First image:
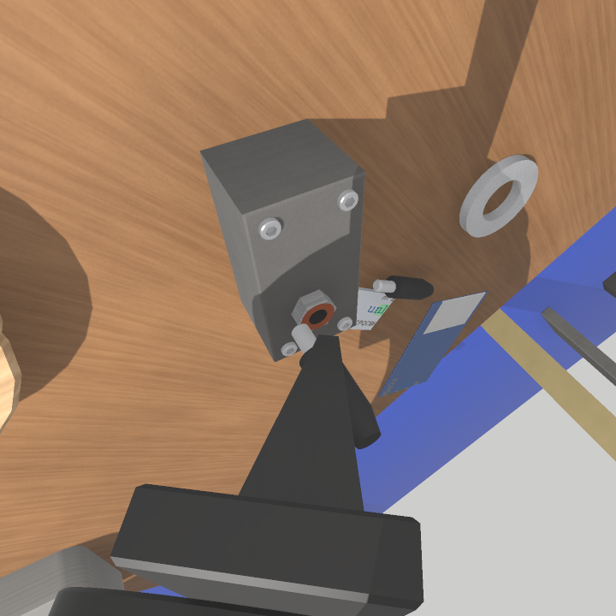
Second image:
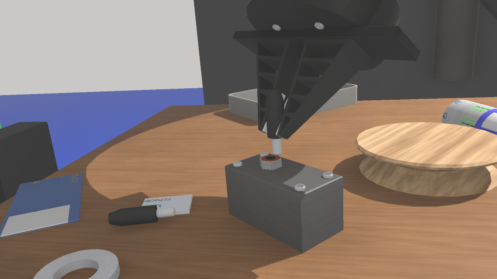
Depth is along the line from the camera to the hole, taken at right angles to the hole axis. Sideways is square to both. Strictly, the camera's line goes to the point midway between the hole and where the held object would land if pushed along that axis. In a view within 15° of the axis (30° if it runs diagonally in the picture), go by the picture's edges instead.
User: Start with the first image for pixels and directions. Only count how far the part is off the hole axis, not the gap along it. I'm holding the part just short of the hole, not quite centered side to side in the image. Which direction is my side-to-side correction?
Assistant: Rightward.
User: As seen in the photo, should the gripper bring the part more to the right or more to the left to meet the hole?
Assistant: It should bring it more to the right.
